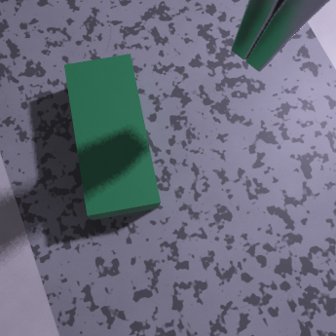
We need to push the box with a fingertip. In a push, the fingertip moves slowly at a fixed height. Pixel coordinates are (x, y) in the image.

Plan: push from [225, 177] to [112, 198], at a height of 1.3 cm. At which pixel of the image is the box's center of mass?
[111, 137]

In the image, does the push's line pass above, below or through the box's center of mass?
Below it

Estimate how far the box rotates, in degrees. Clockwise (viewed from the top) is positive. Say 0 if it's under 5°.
35
